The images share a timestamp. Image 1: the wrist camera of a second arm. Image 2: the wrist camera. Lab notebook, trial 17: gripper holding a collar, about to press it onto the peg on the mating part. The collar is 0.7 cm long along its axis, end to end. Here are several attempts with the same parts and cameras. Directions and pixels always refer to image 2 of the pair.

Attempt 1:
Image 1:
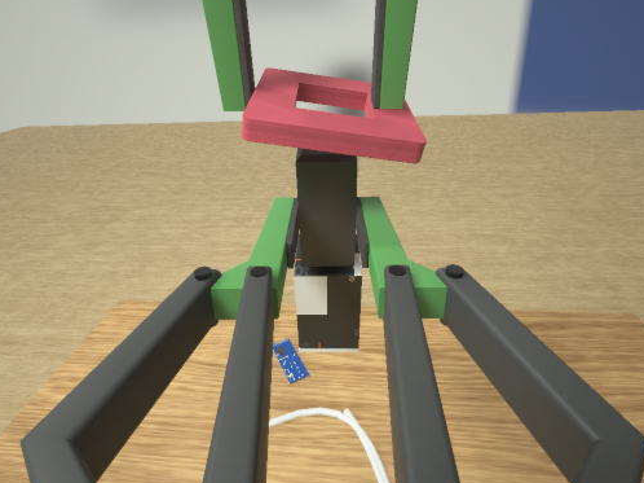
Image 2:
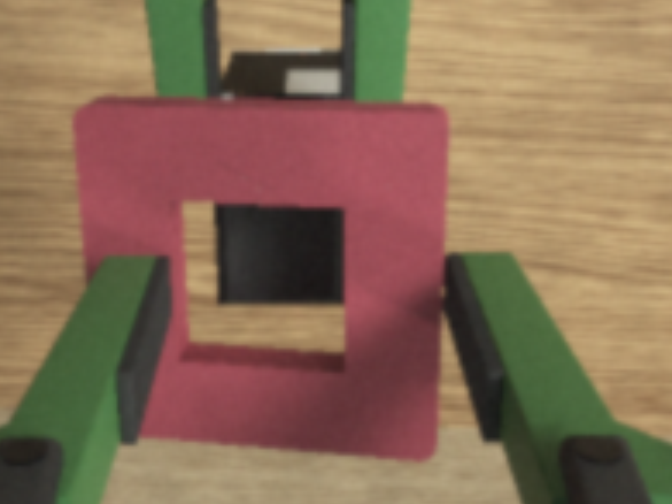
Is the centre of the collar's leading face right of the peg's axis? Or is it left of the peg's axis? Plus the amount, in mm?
Left, 1.9 mm
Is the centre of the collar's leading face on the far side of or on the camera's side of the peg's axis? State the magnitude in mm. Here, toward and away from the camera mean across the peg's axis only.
Camera's side, 0.5 mm
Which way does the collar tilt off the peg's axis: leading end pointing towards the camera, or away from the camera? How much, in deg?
Away, 1.0 deg
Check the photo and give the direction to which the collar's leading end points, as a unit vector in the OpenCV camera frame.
[0.19, -0.31, 0.93]

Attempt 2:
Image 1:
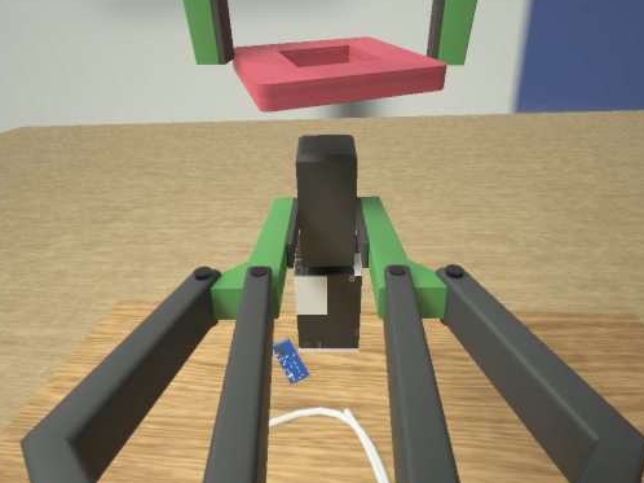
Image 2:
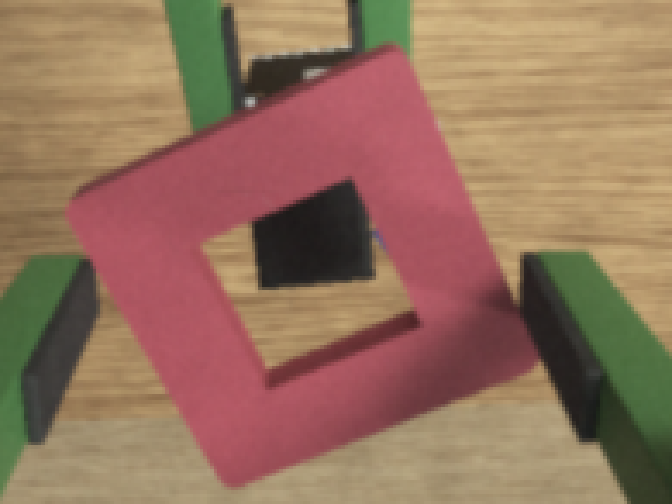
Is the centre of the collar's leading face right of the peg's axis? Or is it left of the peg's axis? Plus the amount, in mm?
Left, 0.9 mm
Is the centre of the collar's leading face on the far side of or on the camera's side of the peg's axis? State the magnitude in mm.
Camera's side, 4.3 mm
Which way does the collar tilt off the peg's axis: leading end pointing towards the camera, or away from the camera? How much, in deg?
0.0 deg
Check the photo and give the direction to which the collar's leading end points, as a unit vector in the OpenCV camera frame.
[0.03, -0.35, 0.94]

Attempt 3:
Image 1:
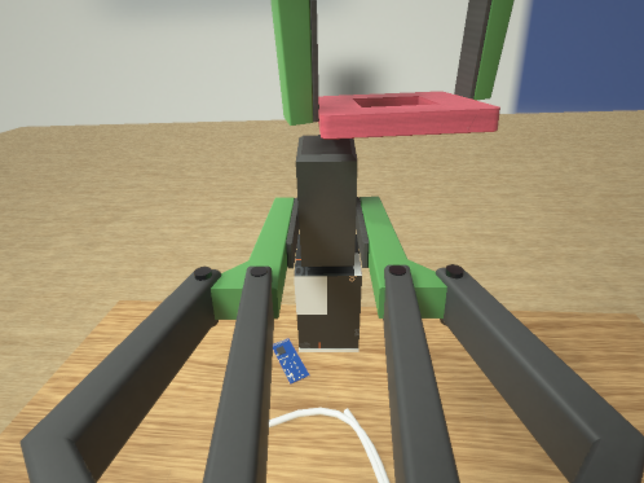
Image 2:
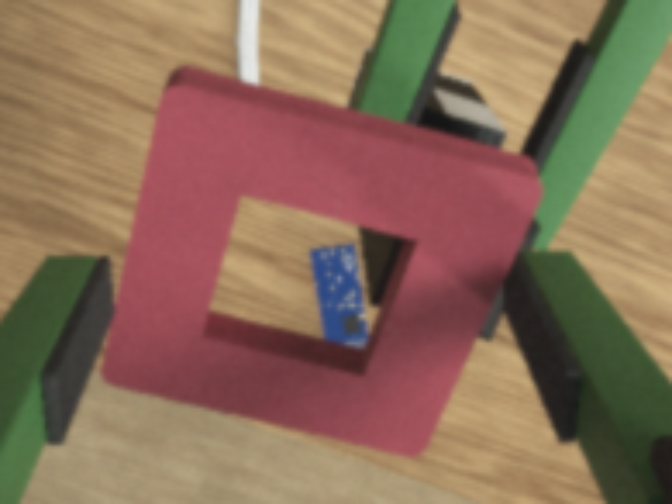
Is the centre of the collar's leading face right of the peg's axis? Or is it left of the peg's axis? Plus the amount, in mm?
Left, 23.6 mm
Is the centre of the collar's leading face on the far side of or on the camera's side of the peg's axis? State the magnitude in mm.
Camera's side, 9.5 mm
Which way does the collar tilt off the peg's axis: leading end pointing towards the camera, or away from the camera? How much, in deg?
Towards, 9.9 deg
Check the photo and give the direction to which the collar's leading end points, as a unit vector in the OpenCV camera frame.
[0.06, -0.51, 0.86]

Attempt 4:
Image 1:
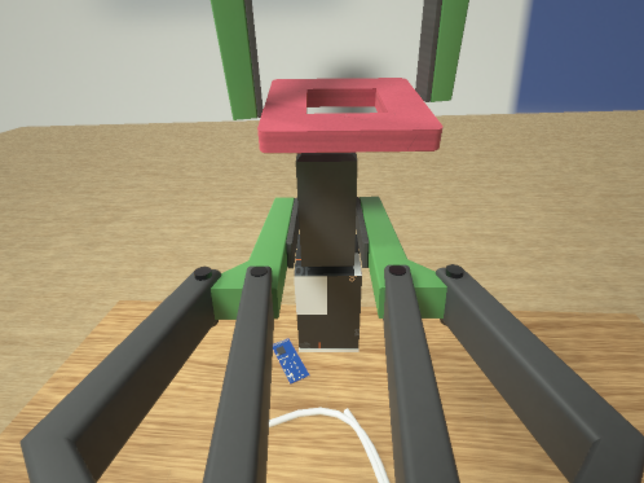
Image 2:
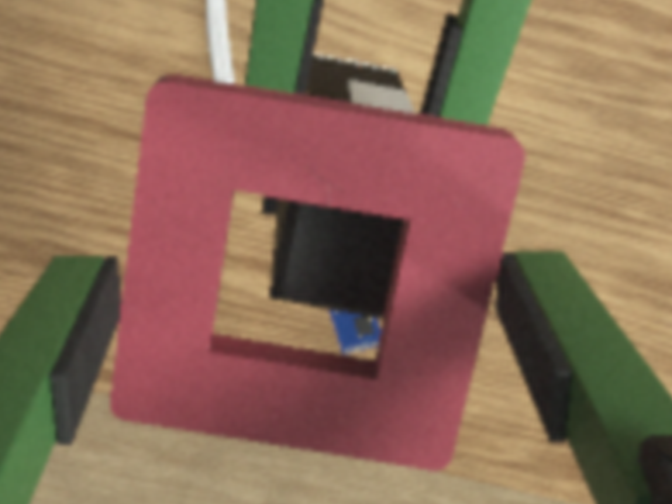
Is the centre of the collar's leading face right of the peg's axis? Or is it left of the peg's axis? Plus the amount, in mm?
Left, 6.3 mm
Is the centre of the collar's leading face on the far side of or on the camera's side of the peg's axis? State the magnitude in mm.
Camera's side, 1.7 mm
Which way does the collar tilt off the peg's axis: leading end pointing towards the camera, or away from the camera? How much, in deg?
Away, 1.4 deg
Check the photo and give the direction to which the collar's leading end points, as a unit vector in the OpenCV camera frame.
[0.05, -0.31, 0.95]

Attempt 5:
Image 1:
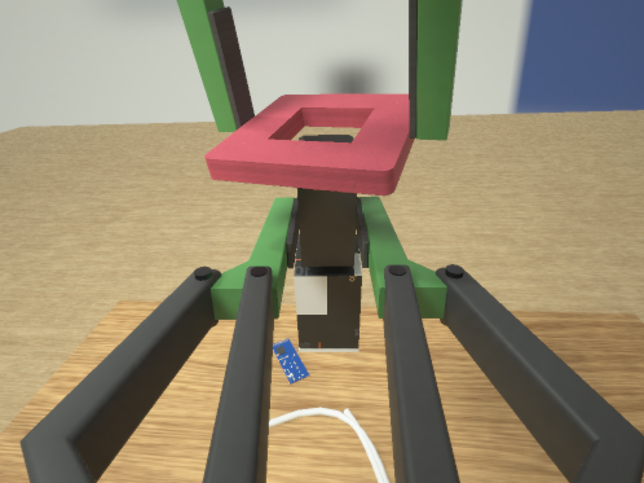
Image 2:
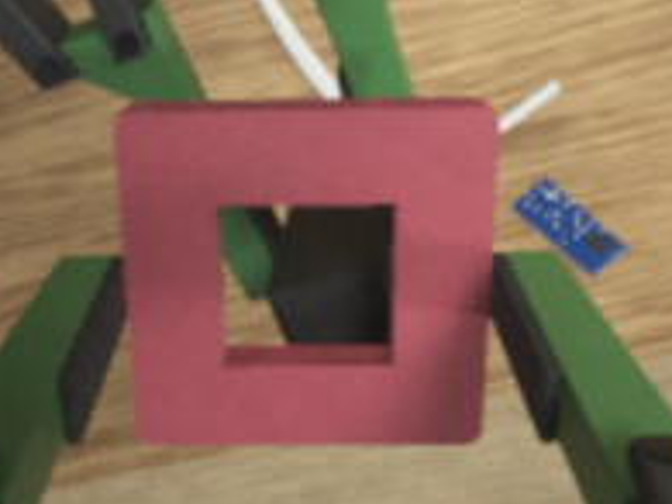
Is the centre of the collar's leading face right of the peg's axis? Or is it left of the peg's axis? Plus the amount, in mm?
Left, 8.2 mm
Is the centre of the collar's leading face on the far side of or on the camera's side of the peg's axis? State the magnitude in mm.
Camera's side, 16.0 mm
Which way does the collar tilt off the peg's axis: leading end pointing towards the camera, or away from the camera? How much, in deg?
Away, 3.8 deg
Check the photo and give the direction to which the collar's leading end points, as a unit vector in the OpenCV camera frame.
[0.03, -0.35, 0.94]
